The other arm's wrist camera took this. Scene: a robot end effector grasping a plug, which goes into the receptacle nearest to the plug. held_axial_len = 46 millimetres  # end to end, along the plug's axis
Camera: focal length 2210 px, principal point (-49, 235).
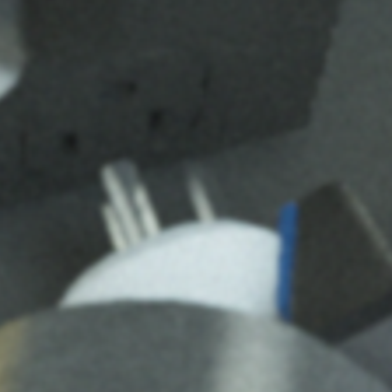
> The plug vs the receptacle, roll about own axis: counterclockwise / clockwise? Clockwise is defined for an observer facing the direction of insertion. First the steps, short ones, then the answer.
Across its tip, its midline runs from (94, 202) to (181, 152)
Matched to the receptacle, that would run from (87, 191) to (187, 164)
So it's rolled about 35° counterclockwise
=> counterclockwise

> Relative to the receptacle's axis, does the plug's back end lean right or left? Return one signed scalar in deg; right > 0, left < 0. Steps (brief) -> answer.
Tip at (137, 177)
10 mm back along its center line: (161, 241)
If it were straight, that would be at (162, 241)
The difference has a component of 0.2 px left
At about 7.57 px/mm, that's 0.2 / 7.57 = 0.0 mm
Its back end leans asin(0.0 / 10) = 0° that way
=> 0
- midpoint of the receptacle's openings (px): (114, 115)
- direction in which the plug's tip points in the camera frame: [-0.29, -0.86, 0.42]
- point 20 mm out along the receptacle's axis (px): (162, 240)
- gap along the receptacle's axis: 9.9 mm
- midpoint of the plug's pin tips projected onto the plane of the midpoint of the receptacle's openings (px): (114, 116)
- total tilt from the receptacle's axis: 1 deg
